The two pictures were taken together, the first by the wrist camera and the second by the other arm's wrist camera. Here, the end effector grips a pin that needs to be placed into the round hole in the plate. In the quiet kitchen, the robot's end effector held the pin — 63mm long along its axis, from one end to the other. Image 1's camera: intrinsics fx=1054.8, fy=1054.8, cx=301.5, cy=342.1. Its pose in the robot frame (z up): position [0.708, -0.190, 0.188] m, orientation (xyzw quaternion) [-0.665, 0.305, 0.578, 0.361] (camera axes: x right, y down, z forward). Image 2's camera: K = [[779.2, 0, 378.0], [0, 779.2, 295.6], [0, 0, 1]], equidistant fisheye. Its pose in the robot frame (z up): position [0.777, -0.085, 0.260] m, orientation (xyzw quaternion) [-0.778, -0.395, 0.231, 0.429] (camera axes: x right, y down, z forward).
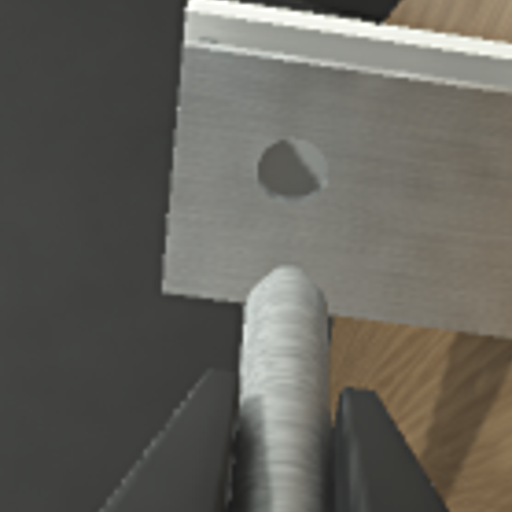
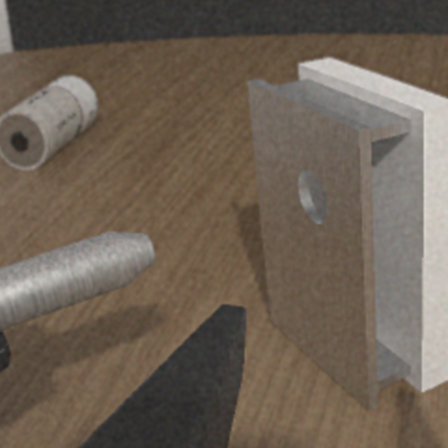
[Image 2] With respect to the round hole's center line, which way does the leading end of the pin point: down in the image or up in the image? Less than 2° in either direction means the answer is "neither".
neither
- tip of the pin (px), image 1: (287, 284)
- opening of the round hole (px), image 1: (292, 172)
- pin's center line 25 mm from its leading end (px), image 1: (284, 373)
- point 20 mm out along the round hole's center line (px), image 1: (290, 217)
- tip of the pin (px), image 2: (149, 248)
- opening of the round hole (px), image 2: (312, 196)
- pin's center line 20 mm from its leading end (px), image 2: (68, 275)
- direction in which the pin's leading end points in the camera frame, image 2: [0.82, -0.32, 0.48]
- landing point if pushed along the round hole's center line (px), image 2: (312, 196)
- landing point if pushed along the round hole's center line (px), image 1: (292, 171)
